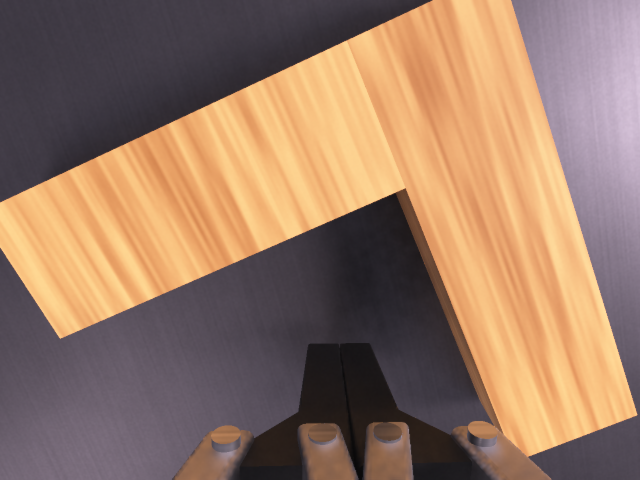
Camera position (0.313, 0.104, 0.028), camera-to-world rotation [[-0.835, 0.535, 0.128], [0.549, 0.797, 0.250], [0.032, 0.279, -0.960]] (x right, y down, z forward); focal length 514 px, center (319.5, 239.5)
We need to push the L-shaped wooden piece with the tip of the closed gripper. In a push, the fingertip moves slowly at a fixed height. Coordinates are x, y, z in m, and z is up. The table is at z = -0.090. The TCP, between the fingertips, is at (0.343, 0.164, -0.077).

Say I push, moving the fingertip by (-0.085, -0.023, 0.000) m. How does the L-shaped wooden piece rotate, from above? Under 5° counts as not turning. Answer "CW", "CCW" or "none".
CCW
